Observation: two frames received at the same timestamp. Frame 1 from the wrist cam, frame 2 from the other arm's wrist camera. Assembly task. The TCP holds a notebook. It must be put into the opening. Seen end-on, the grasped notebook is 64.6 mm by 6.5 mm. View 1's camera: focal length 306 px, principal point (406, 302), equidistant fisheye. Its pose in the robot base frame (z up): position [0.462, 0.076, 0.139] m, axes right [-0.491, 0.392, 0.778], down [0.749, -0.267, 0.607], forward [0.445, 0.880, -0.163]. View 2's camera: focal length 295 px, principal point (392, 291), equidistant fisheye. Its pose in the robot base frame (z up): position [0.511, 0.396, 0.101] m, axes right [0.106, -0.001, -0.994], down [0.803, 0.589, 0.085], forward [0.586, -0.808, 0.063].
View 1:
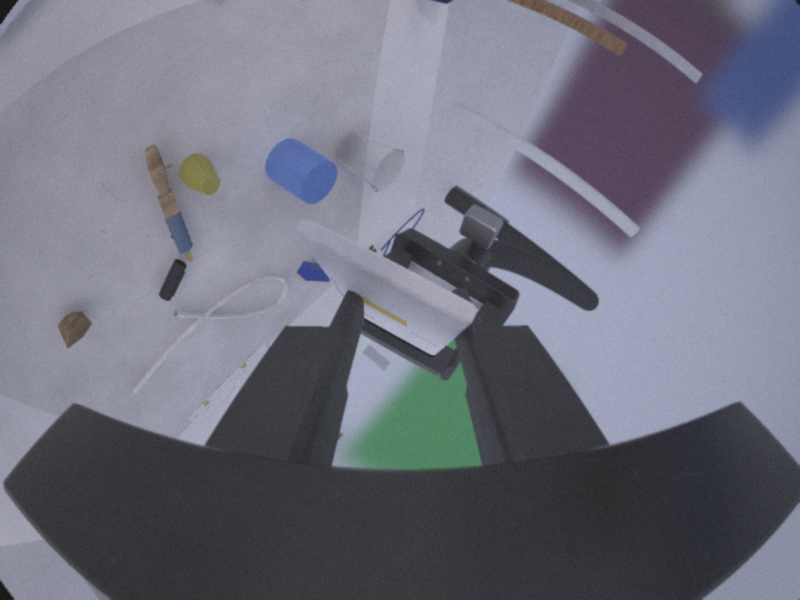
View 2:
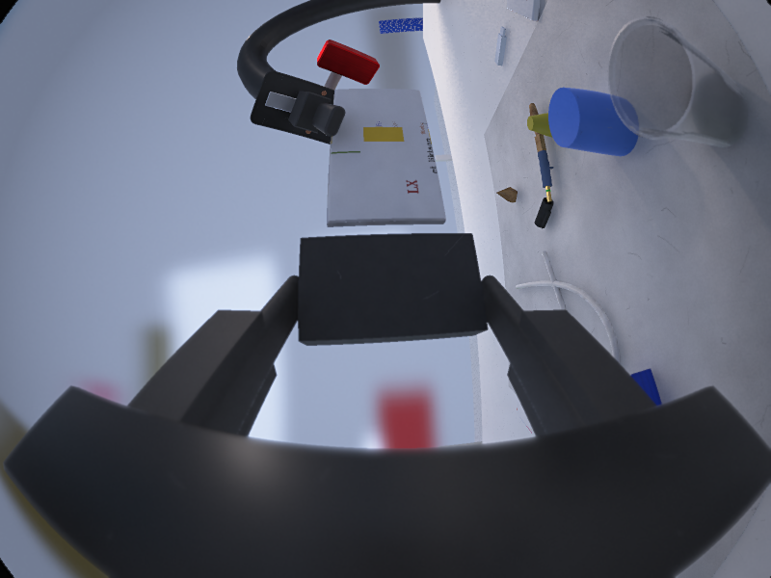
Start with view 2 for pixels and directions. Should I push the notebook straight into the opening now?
Yes. It's lined up and straight, so push it straight in.

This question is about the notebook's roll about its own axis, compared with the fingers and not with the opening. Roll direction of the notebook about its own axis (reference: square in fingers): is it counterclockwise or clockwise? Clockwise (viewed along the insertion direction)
Clockwise
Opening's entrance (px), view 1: (395, 332)
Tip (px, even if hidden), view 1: (394, 329)
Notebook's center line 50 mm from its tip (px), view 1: (390, 313)
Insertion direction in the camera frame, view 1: [0.00, 0.25, 0.97]
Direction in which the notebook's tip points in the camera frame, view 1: [0.00, 0.25, 0.97]
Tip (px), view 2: (387, 223)
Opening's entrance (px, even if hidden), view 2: (388, 241)
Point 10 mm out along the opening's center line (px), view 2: (387, 224)
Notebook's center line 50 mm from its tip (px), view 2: (382, 154)
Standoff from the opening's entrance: 11.0 mm
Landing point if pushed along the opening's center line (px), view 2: (389, 241)
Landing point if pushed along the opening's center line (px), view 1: (395, 331)

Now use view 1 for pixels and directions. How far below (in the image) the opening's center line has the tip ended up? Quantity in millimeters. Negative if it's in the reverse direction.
-0.1

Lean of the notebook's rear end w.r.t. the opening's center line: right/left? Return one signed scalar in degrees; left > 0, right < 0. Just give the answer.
-0.1
